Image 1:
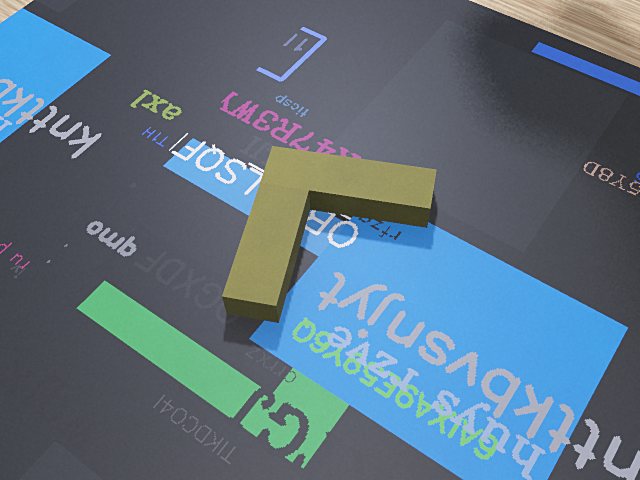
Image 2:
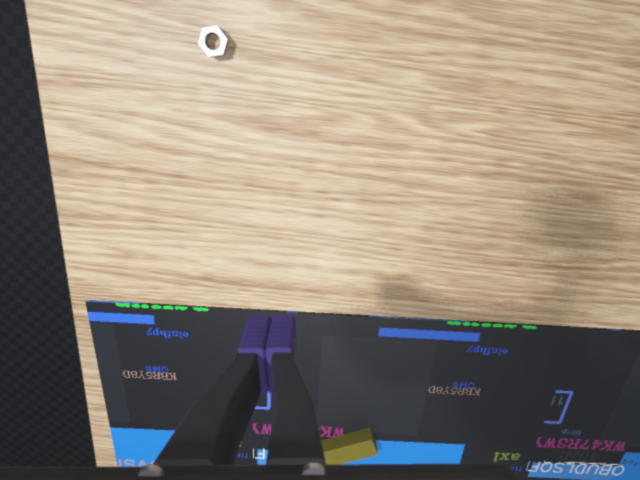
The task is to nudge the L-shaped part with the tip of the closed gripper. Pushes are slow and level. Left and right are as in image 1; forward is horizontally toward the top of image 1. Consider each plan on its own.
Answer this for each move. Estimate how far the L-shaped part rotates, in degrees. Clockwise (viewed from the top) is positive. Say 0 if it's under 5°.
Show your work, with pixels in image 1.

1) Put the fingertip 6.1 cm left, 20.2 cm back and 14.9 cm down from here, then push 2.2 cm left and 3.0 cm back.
Center of mass: (314, 213)
Path: (428, 148) to (384, 202)
Looking along the push, its line passes 2.1 cm left of the center of mass.
Pushing on the left turns it clockwise.
Answer: 23

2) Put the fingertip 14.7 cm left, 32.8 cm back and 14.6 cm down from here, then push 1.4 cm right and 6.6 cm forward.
Center of mass: (314, 213)
Path: (216, 411) to (264, 257)
Looking along the push, its line passes 1.5 cm left of the center of mass.
Pushing on the left turns it clockwise.
Answer: 14

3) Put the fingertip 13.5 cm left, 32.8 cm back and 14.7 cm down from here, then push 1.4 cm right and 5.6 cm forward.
Center of mass: (314, 213)
Path: (252, 412) to (294, 278)
The line of the push goes through the center of mass.
That leaves almost no lever to turn it.
Answer: 0

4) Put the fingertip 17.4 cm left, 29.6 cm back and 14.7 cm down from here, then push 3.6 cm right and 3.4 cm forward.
Center of mass: (314, 213)
Path: (155, 332) to (252, 258)
Looking along the push, its line passes 0.1 cm left of the center of mass.
The fingertip meets that side 55° from head-on, so it slides along it, and the force ends up right of the center of mass.
That turns it counterclockwise.
Answer: -16

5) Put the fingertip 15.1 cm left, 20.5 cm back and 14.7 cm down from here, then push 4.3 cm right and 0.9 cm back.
Center of mass: (314, 213)
Path: (230, 154) to (325, 168)
Looking along the push, its line passes 2.5 cm left of the center of mass.
Pushing on the left turns it clockwise.
Answer: 32
